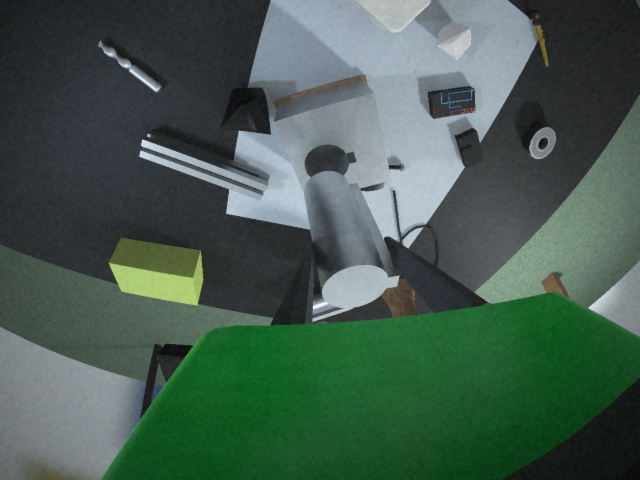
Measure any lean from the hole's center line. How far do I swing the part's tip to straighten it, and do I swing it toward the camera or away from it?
3°, toward the camera

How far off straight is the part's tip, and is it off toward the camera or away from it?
3°, away from the camera

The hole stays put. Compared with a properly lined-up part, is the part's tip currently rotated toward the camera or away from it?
The tip is rotated 3° away from the camera.

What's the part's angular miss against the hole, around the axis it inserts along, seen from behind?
14 degrees clockwise

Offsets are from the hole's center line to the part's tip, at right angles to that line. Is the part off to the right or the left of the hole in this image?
The left

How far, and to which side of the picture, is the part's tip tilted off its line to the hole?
5° to the left

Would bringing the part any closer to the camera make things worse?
No
